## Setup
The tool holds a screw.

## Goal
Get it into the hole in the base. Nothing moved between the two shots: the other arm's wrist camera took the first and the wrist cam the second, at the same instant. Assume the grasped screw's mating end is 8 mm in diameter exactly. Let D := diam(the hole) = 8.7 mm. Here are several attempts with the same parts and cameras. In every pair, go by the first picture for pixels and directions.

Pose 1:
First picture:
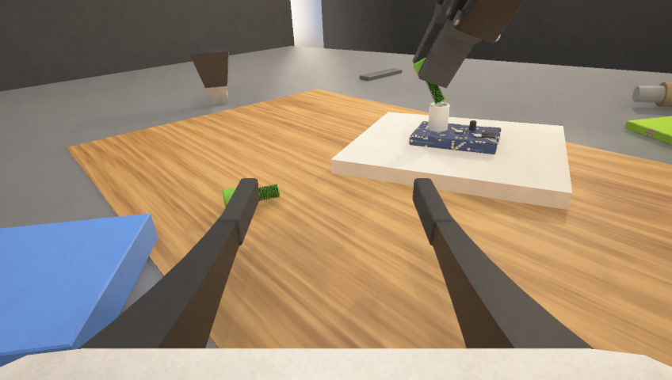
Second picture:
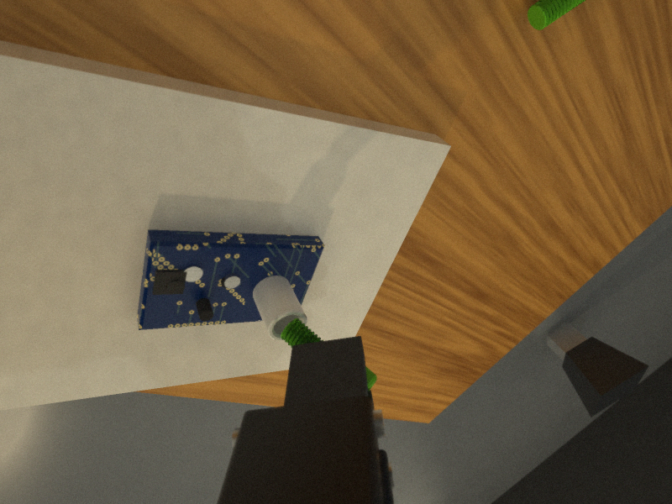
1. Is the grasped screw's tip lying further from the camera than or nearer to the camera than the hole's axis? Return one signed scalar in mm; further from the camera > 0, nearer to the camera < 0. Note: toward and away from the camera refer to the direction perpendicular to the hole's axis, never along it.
-1.7

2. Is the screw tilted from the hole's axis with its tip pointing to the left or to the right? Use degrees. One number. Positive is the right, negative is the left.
27.8

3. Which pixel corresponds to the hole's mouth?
(439, 104)

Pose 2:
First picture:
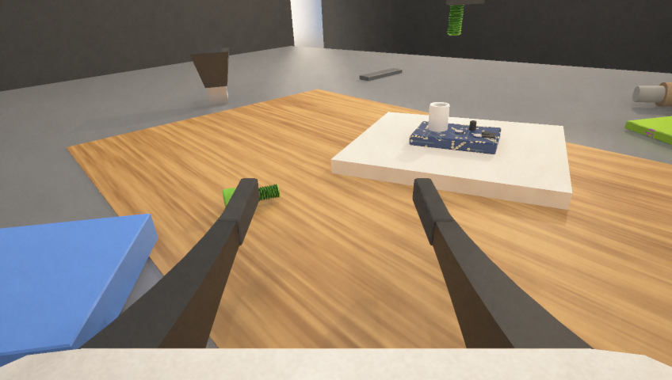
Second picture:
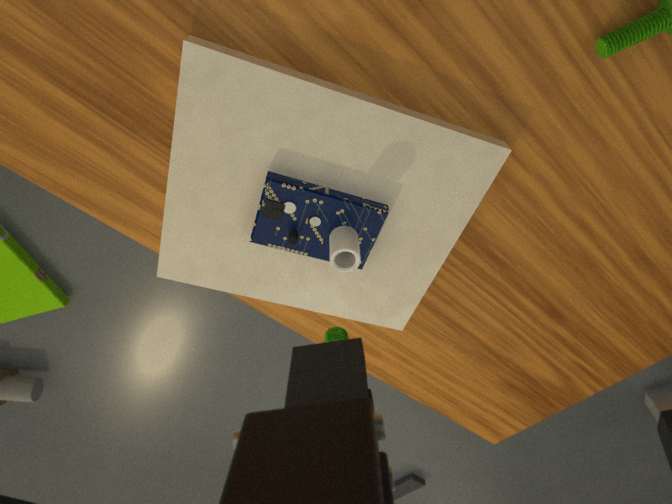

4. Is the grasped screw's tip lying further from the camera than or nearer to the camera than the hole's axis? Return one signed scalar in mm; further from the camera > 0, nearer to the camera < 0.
-1.9

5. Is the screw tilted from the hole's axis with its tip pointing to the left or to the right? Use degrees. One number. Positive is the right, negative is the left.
-1.8

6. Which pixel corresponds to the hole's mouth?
(439, 104)

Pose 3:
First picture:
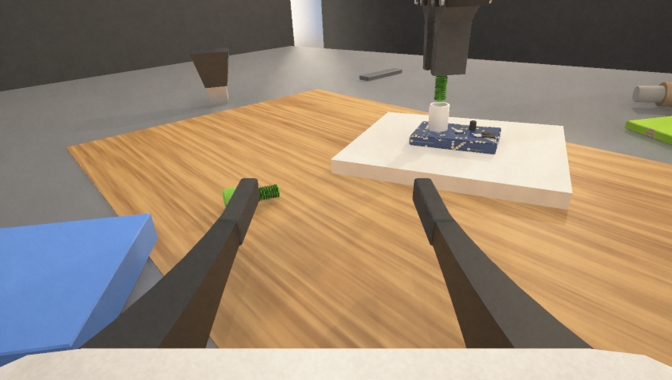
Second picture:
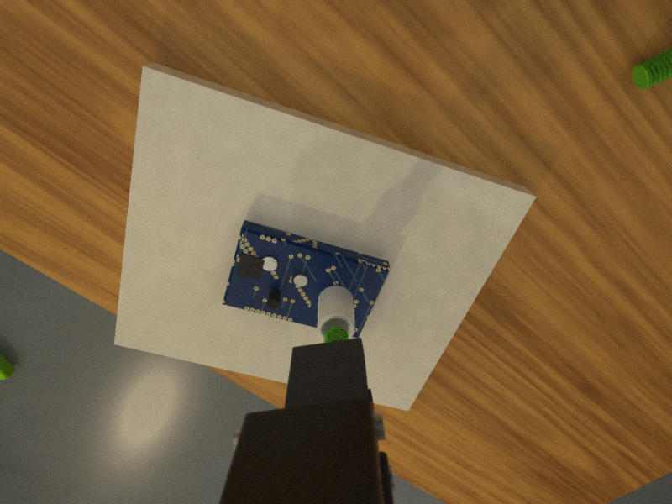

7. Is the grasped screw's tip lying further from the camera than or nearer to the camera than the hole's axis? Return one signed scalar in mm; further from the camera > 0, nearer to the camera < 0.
0.0

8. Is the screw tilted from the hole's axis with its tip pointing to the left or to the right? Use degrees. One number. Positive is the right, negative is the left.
0.0

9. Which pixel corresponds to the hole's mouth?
(439, 104)

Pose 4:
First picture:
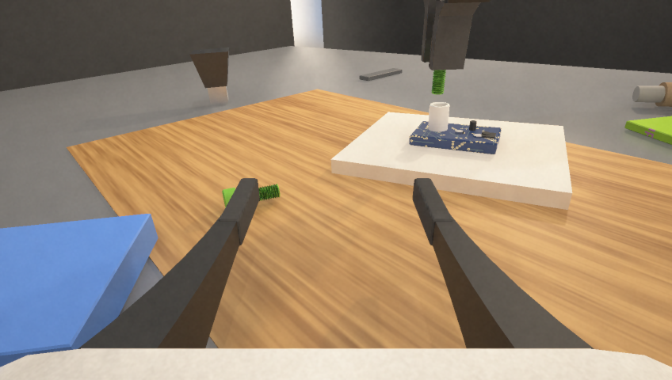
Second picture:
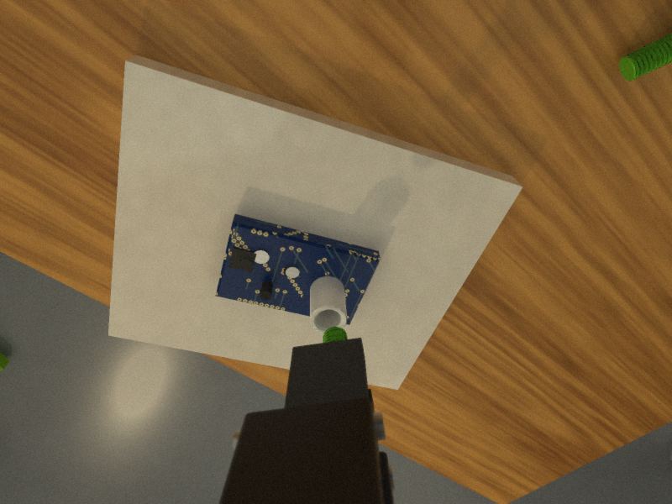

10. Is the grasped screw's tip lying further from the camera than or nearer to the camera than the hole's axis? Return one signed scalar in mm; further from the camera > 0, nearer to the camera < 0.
-0.5

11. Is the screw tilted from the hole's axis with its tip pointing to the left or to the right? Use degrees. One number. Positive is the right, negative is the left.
-1.4

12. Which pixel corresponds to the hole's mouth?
(439, 104)

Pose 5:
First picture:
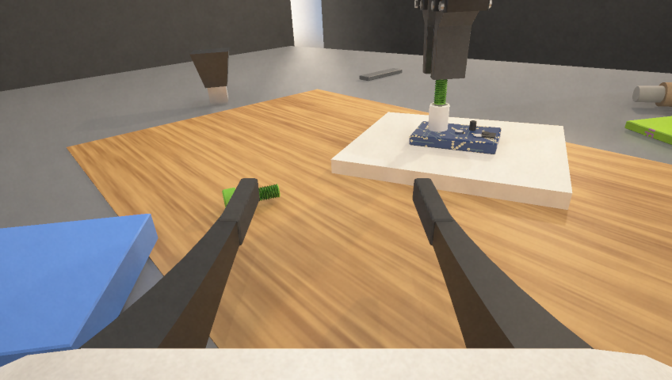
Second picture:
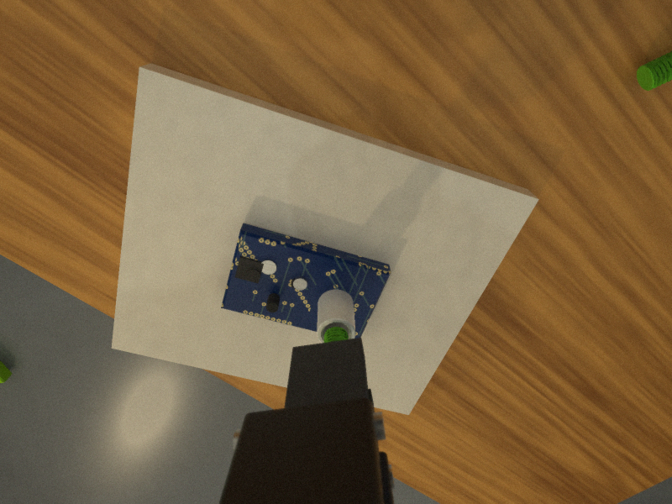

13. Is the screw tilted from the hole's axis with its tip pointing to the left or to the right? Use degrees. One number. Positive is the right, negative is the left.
0.1

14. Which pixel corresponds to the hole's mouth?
(439, 104)
